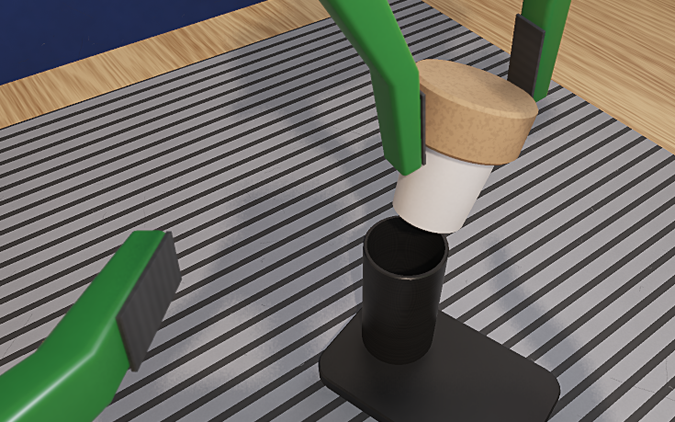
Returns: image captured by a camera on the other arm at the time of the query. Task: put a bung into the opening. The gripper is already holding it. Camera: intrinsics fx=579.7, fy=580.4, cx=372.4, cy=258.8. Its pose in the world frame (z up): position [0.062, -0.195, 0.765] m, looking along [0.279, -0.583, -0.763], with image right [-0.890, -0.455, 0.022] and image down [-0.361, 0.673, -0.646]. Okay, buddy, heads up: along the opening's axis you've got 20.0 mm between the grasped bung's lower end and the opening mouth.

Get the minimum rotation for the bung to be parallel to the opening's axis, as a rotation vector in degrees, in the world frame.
[-19, 6, 0]
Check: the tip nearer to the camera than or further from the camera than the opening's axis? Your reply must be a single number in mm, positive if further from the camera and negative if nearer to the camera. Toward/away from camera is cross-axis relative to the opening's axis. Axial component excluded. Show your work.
Tip at (427, 211), opening at (406, 245)
Gap along the axis ≈ 20.0 mm
Pushed straight in, it lands at (421, 256)
Its miss has a component of 9.1 px nearer to the camera
Scale that way ≈ 2.32 px/mm
Offset = 9.1 / 2.32 = 3.9 mm
Answer: -3.9
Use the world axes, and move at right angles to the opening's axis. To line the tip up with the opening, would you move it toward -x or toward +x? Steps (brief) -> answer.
Move to the right ≈ -5.5 mm, along [-0.94, -0.33, 0.00]
Move further from the camera ≈ 3.9 mm, along [0.33, -0.94, 0.00]
x: -5.5 × -0.94 + 3.9 × 0.33 = 6.5 mm
Answer: +x
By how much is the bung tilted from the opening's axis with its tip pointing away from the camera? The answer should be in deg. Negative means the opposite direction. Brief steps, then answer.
If it were straight, the bung would be seen about 45° from end-on
It's seen about 62° from end-on
Its rear end leans 62 - 45 = 17° further from the camera, so its tip points nearer to the camera
Answer: -17
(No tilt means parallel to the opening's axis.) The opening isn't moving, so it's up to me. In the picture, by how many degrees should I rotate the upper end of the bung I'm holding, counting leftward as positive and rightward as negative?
12°
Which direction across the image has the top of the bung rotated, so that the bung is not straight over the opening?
Right
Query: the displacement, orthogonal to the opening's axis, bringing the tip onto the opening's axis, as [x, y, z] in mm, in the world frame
[6.5, -1.9, 0.0]
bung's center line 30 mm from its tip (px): (463, 117)
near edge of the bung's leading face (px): (428, 231)
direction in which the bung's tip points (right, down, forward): [-0.26, 0.79, 0.55]
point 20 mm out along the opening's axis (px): (410, 200)
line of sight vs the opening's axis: 42 degrees
